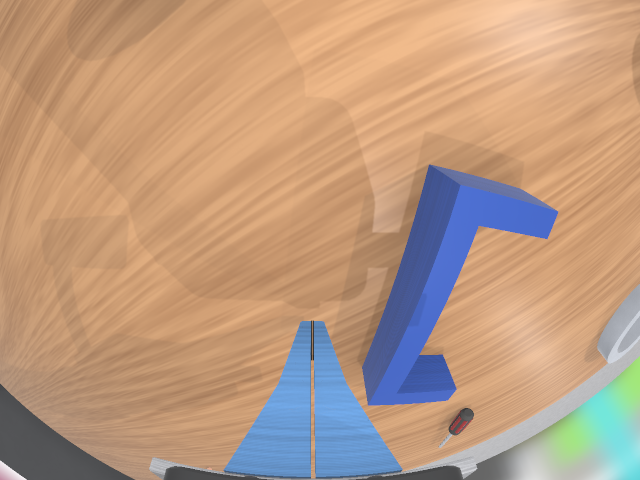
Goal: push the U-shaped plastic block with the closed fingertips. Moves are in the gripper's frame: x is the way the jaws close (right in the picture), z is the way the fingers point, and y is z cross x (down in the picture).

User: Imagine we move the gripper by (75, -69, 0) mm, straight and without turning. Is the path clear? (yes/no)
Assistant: no

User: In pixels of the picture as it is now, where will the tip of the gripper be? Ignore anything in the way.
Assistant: (477, 204)
